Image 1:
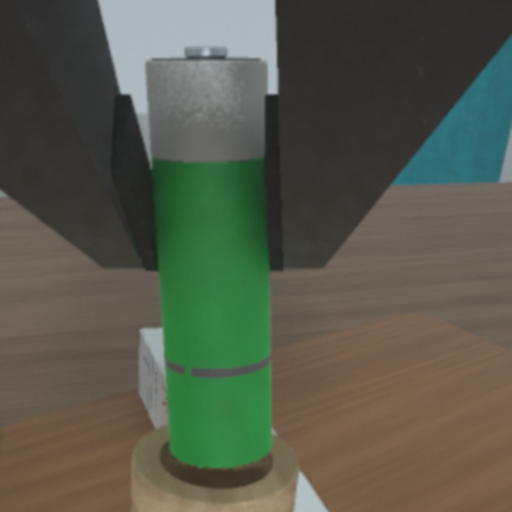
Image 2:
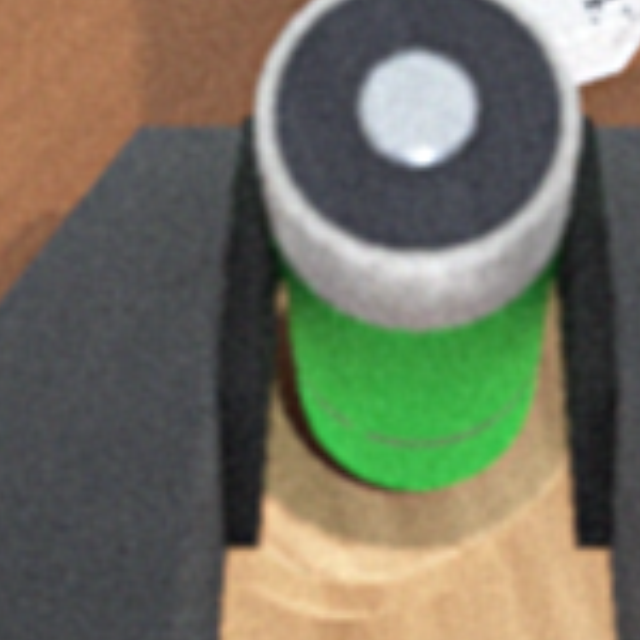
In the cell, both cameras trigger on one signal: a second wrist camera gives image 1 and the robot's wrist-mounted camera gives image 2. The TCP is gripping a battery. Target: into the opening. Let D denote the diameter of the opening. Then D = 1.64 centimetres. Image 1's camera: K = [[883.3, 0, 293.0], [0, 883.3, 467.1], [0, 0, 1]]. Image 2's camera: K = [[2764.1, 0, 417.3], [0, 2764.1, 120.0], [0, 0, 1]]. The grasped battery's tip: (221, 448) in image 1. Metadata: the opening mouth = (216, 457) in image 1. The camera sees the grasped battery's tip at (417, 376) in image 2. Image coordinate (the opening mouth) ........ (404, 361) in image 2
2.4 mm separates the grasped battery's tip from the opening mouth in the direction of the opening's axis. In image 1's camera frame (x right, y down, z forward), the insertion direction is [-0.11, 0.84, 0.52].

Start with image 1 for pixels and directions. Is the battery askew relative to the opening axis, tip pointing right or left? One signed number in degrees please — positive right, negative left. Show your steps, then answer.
Tip at (221, 448)
50 mm back along its center line: (206, 58)
If it were straight, that would be at (249, 64)
The difference has a component of 44.6 px left
At about 8.81 px/mm, that's 44.6 / 8.81 = 5.1 mm
Its top leans asin(5.1 / 50) = 6° that way, so its tip points right
Final answer: +6
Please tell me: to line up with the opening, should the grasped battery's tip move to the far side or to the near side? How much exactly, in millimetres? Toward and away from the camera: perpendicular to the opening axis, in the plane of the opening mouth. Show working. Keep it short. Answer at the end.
Tip at (221, 448), opening at (216, 457)
Gap along the axis ≈ 2.4 mm
Pushed straight in, it lands at (220, 462)
Its miss has a component of 4.5 px to the near side
Scale that way ≈ 3.66 px/mm
Offset = 4.5 / 3.66 = 1.2 mm
Final answer: Far side, 1.2 mm
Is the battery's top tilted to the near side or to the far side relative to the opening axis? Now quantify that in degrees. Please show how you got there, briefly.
If it were straight, the battery would be seen about 59° from end-on
It's seen about 66° from end-on
Its top leans 66 - 59 = 7° to the far side, so its tip points to the near side
Final answer: Far side, 7°
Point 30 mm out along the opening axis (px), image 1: (230, 255)
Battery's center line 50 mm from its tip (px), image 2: (417, 112)
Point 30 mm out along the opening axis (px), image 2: (462, 286)
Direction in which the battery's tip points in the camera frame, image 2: [0.00, 0.32, 0.95]
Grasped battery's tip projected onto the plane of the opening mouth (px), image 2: (413, 380)
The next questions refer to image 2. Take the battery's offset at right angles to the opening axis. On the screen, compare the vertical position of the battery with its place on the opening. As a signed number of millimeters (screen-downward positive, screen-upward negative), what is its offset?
+1.2 mm
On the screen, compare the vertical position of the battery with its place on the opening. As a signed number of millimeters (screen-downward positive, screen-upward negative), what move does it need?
-1.2 mm
